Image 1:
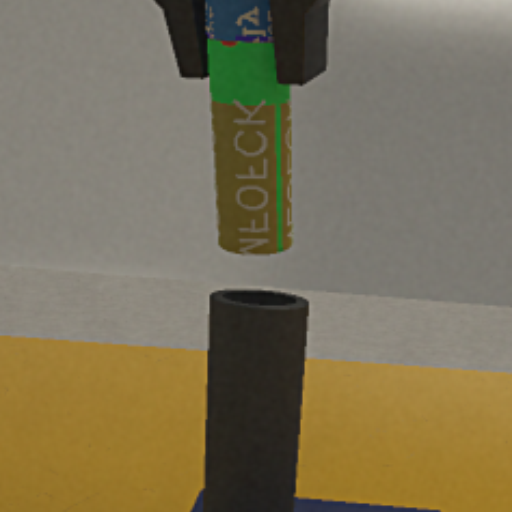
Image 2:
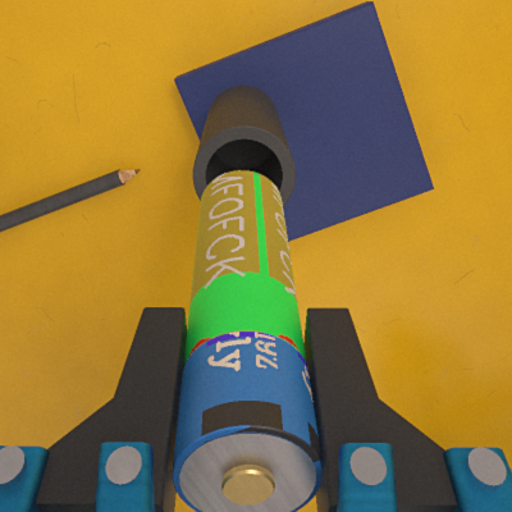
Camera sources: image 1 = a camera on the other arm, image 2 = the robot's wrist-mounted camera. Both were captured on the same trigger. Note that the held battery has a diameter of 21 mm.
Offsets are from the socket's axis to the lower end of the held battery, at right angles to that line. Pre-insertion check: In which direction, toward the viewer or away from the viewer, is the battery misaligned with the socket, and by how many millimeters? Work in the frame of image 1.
Toward the viewer, 2.0 mm
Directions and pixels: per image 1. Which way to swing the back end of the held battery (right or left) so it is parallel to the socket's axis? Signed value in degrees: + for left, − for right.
-4.5
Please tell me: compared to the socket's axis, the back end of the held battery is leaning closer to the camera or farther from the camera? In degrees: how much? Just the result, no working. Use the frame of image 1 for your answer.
closer, 10.0°
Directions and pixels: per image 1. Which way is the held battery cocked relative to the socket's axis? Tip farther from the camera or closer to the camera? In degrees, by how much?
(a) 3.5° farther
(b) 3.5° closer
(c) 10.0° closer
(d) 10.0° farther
d
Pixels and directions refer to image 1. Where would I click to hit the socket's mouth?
(259, 297)
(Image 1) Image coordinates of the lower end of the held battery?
(255, 244)
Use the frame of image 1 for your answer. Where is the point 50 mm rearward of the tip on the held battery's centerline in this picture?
(249, 52)
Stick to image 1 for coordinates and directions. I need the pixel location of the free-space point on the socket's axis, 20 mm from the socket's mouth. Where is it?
(263, 228)
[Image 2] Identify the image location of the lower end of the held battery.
(241, 205)
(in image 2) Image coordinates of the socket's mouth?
(244, 176)
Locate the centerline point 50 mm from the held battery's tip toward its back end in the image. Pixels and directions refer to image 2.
(245, 363)
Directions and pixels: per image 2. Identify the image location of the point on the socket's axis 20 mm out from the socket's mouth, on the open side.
(244, 202)
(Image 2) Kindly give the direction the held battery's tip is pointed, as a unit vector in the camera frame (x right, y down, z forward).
[-0.02, -0.41, 0.91]
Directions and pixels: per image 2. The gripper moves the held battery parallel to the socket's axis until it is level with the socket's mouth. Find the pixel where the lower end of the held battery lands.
(241, 185)
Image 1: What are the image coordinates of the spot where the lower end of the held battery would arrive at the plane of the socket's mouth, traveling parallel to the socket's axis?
(253, 298)
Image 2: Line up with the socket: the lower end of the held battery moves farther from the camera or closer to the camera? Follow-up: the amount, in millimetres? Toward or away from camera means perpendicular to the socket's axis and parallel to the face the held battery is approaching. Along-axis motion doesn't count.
closer, 2.7 mm
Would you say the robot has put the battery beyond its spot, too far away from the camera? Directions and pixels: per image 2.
Yes
